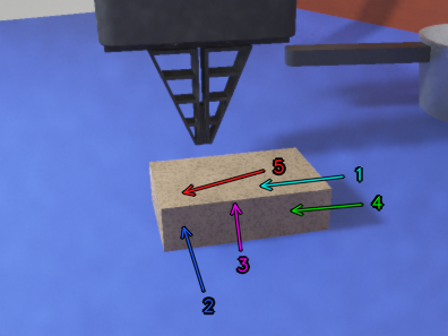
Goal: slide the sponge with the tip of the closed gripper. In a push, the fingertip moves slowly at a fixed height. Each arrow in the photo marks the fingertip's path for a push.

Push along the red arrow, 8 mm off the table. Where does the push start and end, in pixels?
From (263, 170) to (184, 192)

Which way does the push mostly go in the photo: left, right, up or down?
left

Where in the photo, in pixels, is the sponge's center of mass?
(236, 194)

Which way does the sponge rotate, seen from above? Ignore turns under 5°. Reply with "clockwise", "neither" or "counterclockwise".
counterclockwise
